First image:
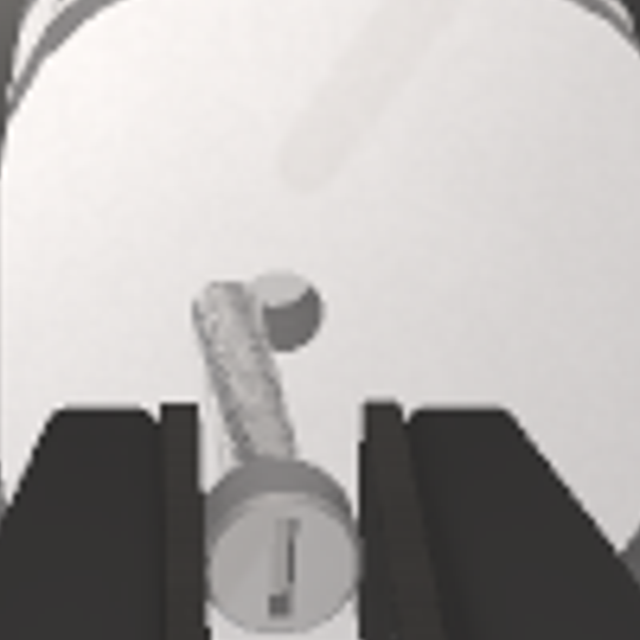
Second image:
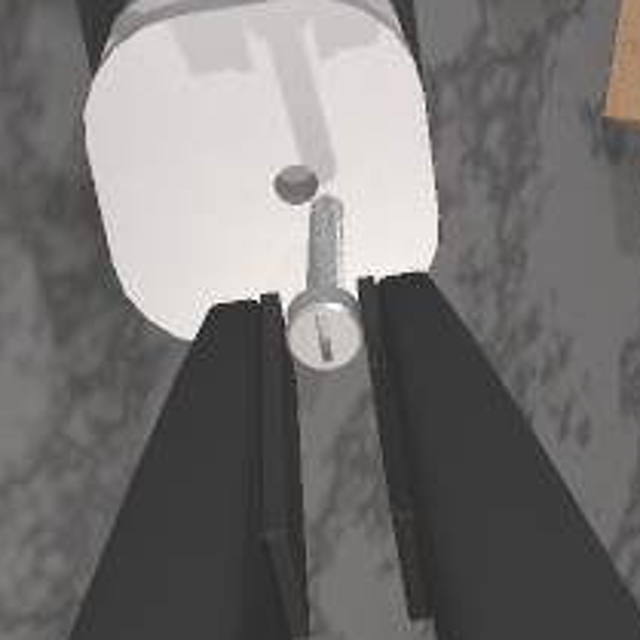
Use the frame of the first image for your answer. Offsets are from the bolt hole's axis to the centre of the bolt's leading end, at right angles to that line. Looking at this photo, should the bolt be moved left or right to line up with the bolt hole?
It should be moved right.
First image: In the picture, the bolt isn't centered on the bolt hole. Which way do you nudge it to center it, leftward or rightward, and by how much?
Rightward, 2.9 mm
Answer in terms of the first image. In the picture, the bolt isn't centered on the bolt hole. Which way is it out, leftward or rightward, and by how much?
Leftward, 2.9 mm
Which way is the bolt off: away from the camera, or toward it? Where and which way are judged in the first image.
toward
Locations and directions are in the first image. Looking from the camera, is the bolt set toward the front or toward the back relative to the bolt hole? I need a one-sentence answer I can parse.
It is set toward the front.
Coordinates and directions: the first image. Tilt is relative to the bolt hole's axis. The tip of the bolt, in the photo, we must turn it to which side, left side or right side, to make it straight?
right
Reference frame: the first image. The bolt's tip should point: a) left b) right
b
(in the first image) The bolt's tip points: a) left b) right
a
